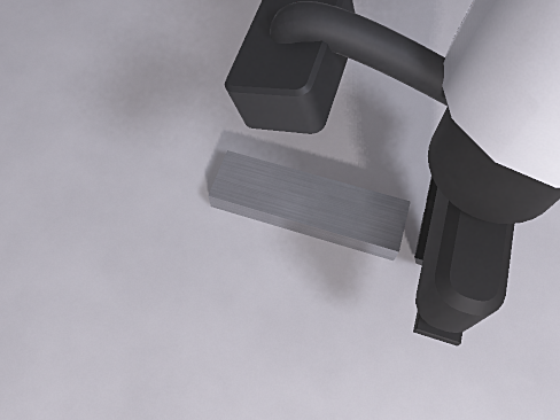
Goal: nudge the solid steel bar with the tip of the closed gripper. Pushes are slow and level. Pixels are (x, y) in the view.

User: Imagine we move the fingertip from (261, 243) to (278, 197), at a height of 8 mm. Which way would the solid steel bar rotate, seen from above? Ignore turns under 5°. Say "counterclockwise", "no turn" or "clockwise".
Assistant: clockwise
